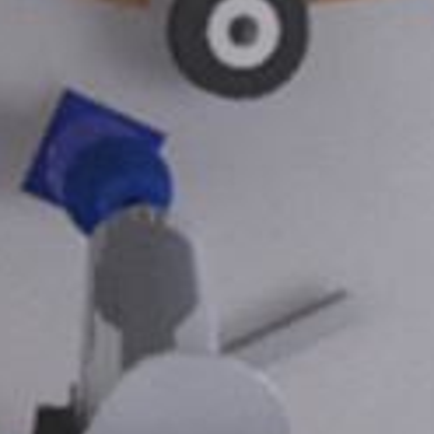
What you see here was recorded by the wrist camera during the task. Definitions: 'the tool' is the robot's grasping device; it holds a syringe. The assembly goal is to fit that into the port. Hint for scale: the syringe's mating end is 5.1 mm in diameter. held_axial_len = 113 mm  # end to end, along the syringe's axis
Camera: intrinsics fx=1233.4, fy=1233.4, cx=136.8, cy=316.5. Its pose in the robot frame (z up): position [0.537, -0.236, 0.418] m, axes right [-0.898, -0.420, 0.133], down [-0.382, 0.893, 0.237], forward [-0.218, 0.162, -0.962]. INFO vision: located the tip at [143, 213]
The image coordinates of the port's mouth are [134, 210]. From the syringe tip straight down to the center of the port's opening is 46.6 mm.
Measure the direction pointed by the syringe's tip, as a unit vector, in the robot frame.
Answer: [-0.02, -0.24, -0.97]
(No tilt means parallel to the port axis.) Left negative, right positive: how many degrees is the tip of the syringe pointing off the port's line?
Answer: 7°
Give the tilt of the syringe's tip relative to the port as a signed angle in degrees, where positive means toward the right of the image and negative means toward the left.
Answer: +7°
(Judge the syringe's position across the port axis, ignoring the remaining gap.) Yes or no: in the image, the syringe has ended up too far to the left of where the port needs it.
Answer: Yes
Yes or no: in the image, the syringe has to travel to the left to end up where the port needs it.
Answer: No
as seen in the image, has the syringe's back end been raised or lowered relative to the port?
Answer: it's been lowered.
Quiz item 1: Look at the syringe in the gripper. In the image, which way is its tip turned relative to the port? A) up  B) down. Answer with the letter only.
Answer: A
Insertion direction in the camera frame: [-0.13, -0.24, 0.96]
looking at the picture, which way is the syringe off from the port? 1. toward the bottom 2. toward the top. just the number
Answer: 2
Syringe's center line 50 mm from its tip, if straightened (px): [186, 262]
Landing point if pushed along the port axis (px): [115, 182]
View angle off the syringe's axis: 21°
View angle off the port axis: 12°
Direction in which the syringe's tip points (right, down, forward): [-0.01, -0.44, 0.90]
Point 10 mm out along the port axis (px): [140, 216]
